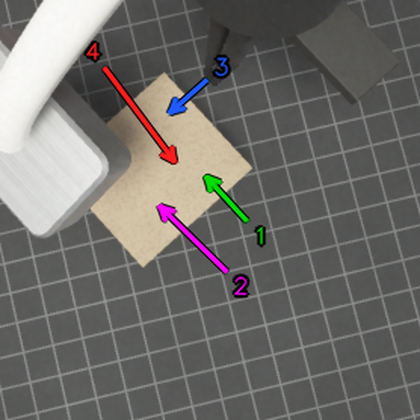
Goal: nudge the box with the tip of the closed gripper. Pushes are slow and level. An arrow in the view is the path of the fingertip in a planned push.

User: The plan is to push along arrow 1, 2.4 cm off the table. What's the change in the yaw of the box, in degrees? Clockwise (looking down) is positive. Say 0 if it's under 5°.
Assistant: -8
